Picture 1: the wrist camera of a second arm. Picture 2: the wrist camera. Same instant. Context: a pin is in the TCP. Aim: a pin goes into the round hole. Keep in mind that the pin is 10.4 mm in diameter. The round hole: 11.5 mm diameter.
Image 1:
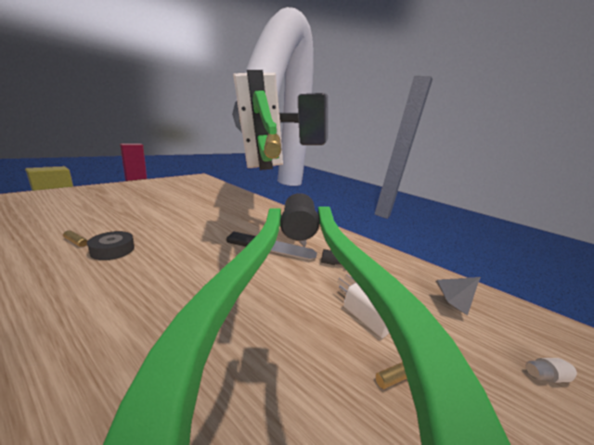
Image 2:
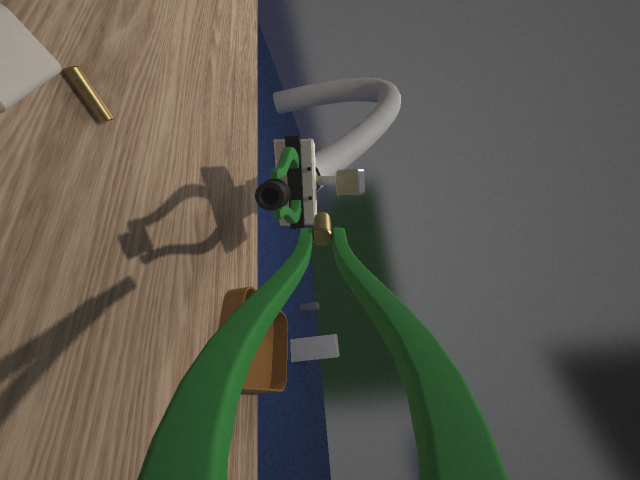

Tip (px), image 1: (272, 150)
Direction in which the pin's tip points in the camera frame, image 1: [0.10, 0.46, -0.88]
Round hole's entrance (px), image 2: (269, 196)
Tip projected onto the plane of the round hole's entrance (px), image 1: (271, 152)
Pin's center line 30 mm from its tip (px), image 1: (273, 141)
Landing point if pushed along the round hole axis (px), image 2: (322, 217)
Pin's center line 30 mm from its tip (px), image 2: (322, 234)
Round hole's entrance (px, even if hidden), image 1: (299, 207)
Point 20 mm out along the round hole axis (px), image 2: (261, 200)
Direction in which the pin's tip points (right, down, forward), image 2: [-0.02, -0.32, 0.95]
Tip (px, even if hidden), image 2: (322, 219)
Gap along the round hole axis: 6.7 mm

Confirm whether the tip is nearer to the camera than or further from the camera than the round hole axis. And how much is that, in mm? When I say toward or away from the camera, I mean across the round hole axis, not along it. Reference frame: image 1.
Nearer, 31.5 mm

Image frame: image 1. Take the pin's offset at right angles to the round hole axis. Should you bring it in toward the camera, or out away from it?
Out away from it
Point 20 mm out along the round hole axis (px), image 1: (299, 194)

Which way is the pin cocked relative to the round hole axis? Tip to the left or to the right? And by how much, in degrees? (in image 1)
Right, 4°

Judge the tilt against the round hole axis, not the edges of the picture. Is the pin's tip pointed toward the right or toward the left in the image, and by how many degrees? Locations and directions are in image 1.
Toward the right, 4°
